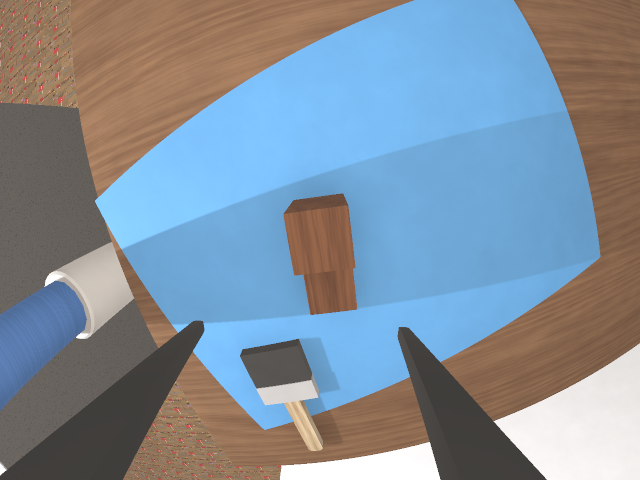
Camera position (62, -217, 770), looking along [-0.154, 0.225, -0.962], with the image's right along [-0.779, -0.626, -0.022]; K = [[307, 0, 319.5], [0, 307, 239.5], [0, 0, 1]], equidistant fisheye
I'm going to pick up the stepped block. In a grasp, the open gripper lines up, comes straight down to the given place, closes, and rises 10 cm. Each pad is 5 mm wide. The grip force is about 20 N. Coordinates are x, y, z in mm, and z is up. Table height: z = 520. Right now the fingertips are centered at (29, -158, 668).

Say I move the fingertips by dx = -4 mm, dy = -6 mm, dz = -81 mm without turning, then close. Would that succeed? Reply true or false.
false

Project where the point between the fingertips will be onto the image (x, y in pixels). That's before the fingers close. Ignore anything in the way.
(320, 258)

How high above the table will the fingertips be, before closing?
67 mm

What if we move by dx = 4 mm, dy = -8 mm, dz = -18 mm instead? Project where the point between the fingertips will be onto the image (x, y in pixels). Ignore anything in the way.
(307, 292)

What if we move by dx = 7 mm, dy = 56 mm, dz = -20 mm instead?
(227, 367)

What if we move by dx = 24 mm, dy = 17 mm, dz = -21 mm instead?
(238, 300)

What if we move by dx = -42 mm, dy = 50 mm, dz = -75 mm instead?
(311, 351)
